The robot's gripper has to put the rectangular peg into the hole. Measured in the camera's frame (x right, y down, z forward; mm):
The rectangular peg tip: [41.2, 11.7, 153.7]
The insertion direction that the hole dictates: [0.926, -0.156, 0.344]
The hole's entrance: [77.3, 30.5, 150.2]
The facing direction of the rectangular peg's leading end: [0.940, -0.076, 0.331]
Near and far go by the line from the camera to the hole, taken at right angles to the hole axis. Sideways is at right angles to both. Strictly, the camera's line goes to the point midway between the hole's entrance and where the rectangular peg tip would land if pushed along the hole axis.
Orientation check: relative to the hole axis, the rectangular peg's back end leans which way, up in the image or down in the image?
Up
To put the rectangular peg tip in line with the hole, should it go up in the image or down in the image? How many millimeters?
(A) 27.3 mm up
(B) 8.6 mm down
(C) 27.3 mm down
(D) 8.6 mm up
C
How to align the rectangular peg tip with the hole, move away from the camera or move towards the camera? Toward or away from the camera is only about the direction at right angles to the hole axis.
Towards
